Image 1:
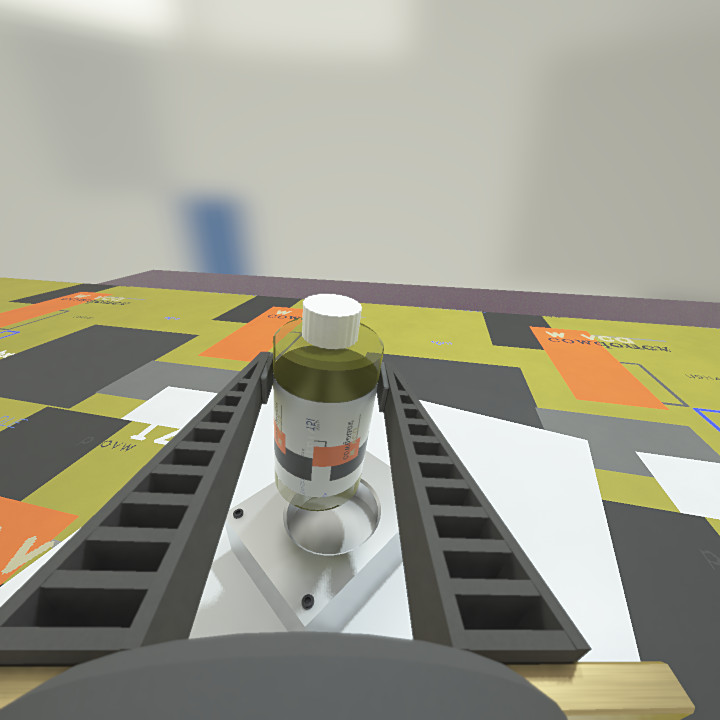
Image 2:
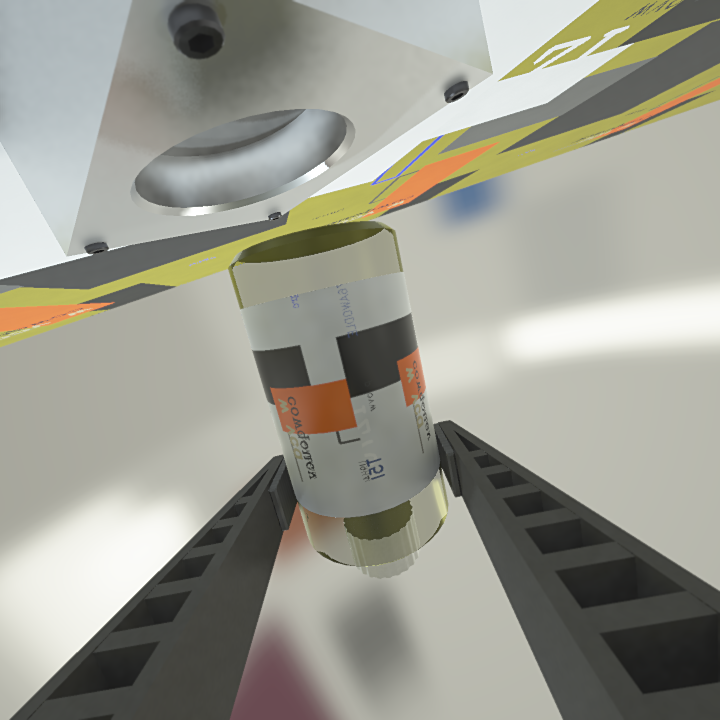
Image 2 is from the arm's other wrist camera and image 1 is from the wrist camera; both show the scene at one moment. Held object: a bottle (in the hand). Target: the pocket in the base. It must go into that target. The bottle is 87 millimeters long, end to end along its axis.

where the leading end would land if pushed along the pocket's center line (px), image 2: [283, 168]
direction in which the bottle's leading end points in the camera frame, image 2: [-0.22, -0.95, -0.20]
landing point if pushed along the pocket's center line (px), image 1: [320, 501]
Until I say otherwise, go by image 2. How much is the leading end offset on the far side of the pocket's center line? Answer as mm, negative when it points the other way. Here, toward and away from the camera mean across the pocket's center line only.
3.4
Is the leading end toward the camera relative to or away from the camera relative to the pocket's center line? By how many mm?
away, 3.4 mm
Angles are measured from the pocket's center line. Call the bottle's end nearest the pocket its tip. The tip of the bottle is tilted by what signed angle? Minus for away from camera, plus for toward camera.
-4°
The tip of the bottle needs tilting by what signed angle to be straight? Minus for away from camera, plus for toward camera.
+4°
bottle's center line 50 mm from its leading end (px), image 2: [358, 434]
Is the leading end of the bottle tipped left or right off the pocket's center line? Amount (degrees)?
right, 7°
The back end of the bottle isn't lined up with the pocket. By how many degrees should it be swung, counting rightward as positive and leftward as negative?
+7°
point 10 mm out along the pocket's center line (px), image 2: [270, 221]
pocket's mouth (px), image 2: [251, 173]
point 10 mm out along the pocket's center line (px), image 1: [331, 493]
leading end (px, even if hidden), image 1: [318, 475]
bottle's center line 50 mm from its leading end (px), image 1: [325, 390]
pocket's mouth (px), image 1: [332, 508]
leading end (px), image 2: [311, 244]
